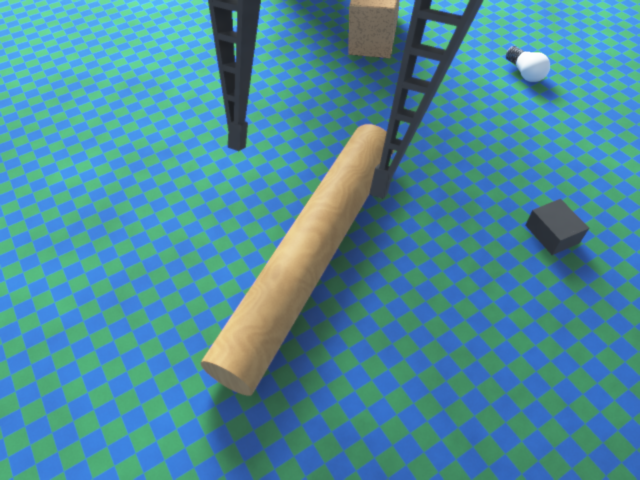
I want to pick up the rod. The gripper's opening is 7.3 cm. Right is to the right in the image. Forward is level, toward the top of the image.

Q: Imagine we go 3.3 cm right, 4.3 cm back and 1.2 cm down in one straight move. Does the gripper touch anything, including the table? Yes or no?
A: No
